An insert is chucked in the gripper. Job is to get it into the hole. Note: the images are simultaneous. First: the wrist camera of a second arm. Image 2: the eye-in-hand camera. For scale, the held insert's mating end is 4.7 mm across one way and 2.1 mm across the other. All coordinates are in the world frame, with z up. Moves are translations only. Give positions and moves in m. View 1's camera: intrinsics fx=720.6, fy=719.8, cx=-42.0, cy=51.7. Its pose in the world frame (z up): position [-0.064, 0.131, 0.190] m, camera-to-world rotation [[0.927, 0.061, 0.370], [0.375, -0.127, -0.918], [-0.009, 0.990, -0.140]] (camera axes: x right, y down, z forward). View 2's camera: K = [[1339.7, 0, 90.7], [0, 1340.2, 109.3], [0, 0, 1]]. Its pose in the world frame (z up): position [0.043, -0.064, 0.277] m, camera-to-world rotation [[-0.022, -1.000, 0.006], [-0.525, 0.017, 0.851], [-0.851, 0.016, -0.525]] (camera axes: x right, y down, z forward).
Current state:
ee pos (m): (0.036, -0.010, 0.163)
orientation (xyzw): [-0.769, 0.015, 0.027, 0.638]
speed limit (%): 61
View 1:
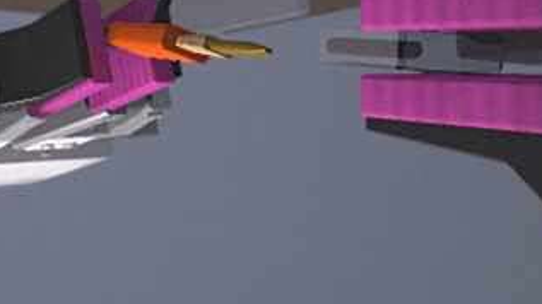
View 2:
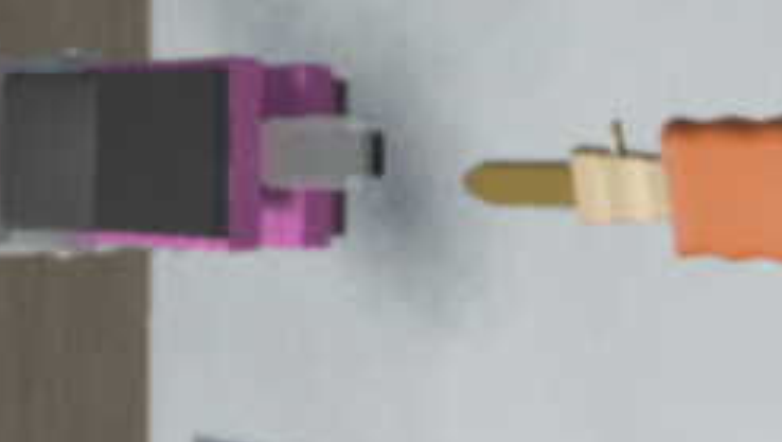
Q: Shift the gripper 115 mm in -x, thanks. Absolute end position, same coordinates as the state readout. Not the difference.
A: (-0.079, -0.010, 0.163)

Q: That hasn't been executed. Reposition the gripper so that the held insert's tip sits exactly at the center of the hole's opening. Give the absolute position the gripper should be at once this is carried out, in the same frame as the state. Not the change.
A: (0.039, 0.002, 0.164)

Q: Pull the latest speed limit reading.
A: 61%
